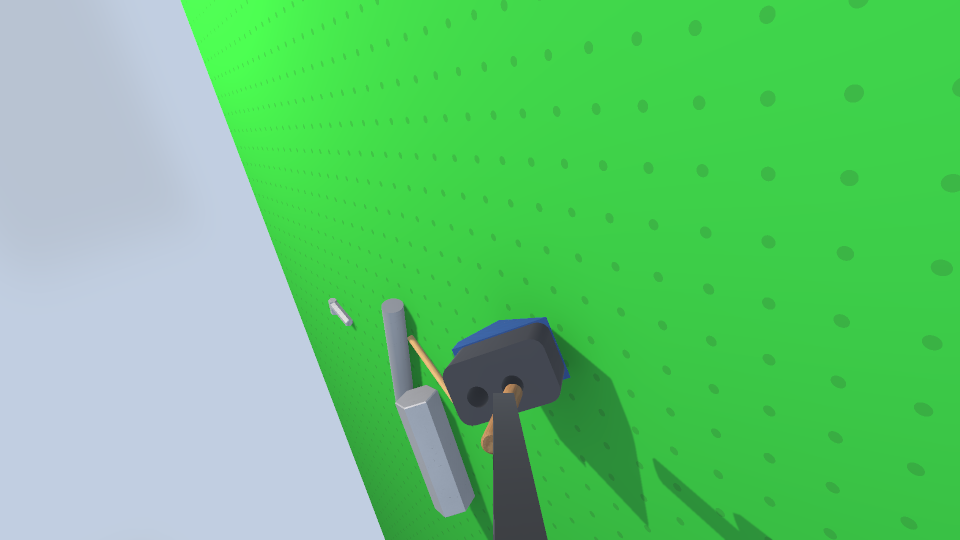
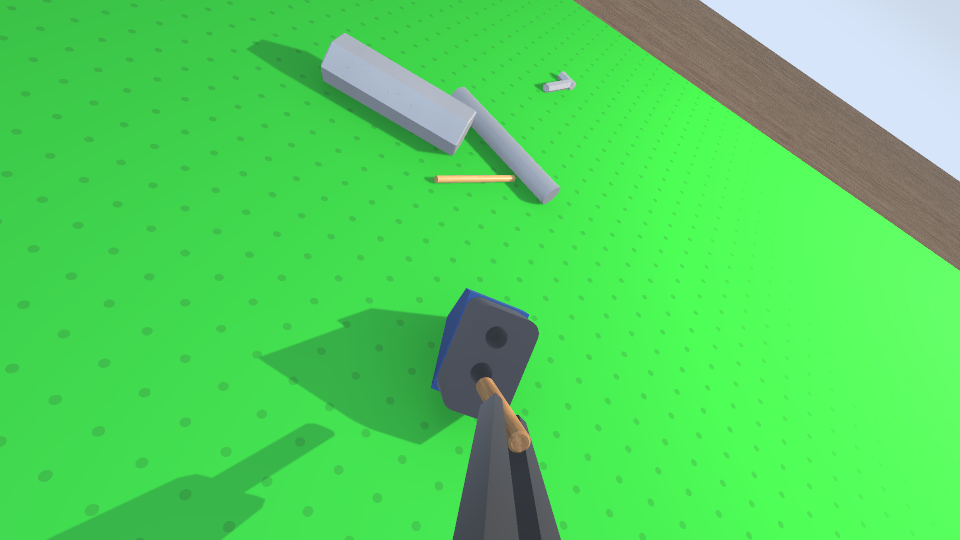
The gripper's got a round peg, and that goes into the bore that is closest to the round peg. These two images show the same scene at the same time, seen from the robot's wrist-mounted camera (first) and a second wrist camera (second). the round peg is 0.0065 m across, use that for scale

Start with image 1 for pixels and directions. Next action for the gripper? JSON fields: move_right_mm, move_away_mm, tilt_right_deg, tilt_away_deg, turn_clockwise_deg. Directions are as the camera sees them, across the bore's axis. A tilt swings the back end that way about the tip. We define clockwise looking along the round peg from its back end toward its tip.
{"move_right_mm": -1.1, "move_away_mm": 1.6, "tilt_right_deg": 0, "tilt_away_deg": 4, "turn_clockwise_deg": 0}
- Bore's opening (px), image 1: (512, 386)
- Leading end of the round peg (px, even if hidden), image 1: (513, 392)
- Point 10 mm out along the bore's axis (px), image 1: (507, 397)
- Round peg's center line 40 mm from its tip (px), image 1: (493, 439)
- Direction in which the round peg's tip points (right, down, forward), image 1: [0.19, -0.13, 0.97]
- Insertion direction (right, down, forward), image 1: [0.21, -0.20, 0.96]
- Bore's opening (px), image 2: (481, 373)
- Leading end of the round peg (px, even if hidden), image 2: (484, 385)
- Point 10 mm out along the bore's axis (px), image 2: (486, 381)
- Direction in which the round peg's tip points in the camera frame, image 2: [-0.22, -0.18, 0.96]
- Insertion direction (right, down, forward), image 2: [-0.18, -0.12, 0.98]
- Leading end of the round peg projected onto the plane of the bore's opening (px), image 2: (480, 378)
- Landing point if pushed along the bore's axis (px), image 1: (516, 383)
